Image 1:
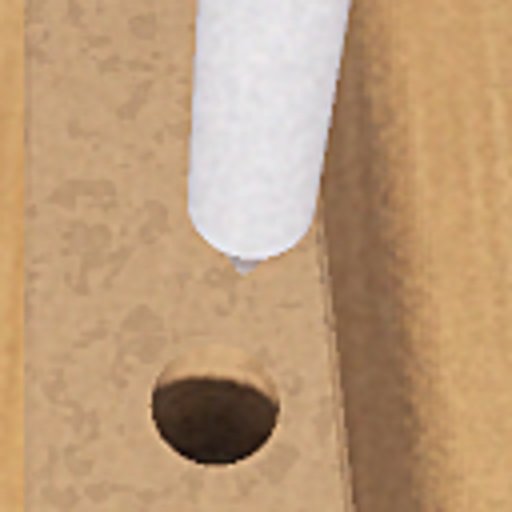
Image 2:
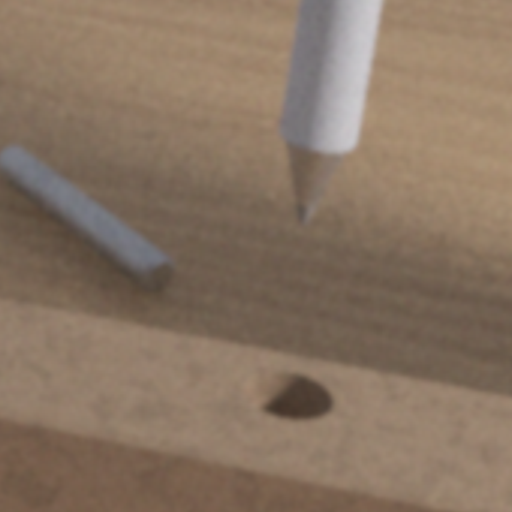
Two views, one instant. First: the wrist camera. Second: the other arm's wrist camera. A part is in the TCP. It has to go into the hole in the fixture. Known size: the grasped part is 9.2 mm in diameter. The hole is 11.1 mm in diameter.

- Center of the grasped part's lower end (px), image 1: x=243, y=269
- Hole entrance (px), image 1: x=215, y=404
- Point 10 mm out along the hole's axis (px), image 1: x=216, y=355
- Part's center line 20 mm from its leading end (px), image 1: x=258, y=140
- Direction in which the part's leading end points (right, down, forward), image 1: [0.00, 0.56, 0.83]
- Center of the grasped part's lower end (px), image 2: x=302, y=223
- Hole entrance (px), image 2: x=289, y=395
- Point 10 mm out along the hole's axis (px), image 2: x=299, y=324
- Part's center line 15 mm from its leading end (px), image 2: x=322, y=107
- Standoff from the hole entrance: 22.4 mm
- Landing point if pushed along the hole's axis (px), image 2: x=278, y=384
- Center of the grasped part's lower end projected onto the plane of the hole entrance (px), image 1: x=237, y=386
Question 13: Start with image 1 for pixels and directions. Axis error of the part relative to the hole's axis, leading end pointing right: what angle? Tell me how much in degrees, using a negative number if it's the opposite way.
-1
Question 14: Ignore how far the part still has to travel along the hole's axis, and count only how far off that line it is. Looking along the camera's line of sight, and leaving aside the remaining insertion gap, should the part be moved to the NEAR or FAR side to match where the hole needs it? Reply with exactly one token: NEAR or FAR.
NEAR
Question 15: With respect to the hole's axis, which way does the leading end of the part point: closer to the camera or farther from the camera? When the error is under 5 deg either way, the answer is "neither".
neither
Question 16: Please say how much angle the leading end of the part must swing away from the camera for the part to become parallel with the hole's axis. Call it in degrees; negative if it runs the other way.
-1
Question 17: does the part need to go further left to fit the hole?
yes
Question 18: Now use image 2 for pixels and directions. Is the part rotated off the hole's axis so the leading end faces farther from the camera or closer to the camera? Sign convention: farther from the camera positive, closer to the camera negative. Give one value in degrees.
-1
